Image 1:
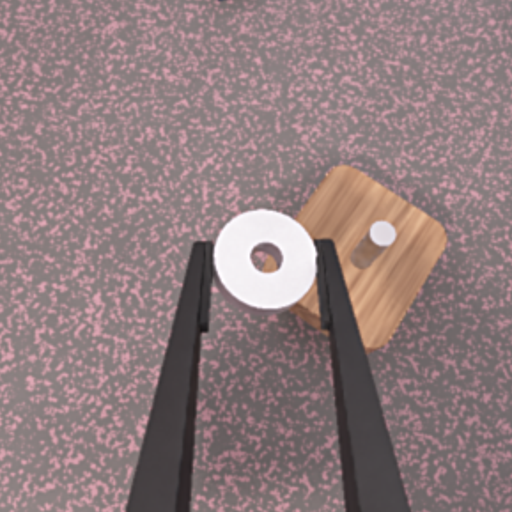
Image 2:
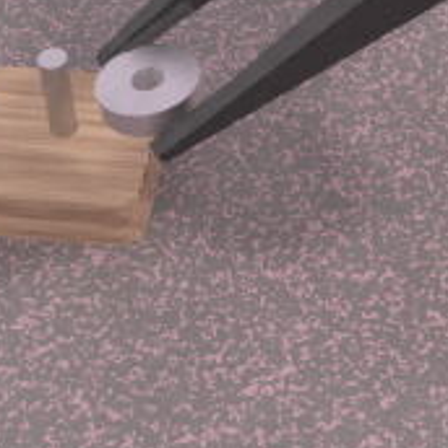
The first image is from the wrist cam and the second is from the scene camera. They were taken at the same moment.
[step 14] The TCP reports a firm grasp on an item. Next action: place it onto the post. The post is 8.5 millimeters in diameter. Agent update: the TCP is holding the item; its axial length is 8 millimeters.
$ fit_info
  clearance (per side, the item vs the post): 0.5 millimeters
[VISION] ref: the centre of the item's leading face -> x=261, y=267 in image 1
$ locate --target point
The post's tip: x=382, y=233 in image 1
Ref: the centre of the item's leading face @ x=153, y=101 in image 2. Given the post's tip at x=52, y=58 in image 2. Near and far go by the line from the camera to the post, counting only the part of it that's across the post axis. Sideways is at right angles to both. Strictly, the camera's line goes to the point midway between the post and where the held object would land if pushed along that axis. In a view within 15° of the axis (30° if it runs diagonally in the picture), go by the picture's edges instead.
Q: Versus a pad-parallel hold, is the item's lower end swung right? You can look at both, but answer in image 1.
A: no
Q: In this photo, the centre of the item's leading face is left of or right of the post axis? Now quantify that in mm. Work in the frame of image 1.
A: left, 26.6 mm
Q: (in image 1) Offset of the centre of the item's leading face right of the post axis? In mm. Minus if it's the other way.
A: -26.6
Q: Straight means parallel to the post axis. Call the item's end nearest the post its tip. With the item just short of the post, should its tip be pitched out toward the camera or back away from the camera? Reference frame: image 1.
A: Back away from the camera
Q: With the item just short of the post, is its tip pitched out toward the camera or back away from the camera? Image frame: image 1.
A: Out toward the camera
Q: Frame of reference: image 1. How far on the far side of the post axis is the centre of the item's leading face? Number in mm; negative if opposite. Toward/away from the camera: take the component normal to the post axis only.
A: -34.2
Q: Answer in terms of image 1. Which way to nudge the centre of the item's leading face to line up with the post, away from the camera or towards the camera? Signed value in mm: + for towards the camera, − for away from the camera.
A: -34.2
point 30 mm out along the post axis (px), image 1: x=412, y=198
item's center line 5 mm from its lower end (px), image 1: x=264, y=261
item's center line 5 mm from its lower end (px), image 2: x=149, y=87
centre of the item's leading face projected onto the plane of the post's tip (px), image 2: x=156, y=129
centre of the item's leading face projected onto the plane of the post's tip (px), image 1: x=258, y=276
